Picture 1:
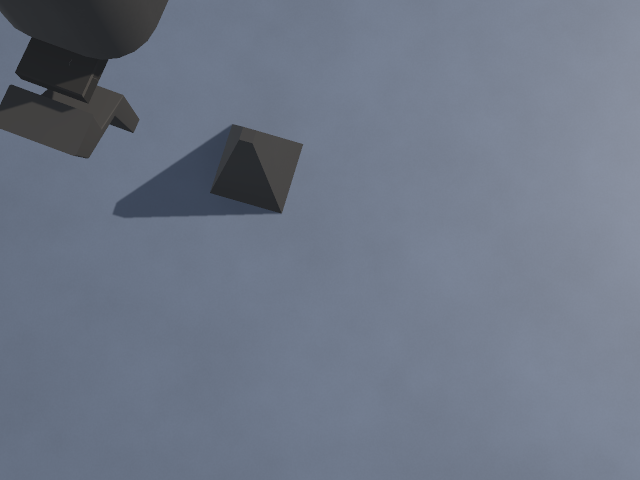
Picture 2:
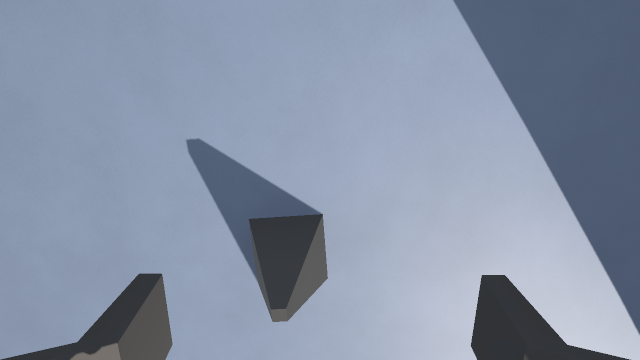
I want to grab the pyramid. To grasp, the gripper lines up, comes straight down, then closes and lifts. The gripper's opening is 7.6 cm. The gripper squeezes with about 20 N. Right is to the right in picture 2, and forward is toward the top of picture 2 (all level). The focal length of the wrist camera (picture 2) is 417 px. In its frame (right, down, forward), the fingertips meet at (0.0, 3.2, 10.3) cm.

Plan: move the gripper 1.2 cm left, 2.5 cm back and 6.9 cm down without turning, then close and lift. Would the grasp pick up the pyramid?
Yes

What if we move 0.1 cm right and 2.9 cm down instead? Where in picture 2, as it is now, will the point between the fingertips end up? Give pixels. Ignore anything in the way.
(324, 252)

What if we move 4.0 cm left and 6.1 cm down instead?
(219, 209)

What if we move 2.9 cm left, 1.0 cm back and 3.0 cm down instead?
(231, 277)

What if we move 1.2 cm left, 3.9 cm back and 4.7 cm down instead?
(290, 317)
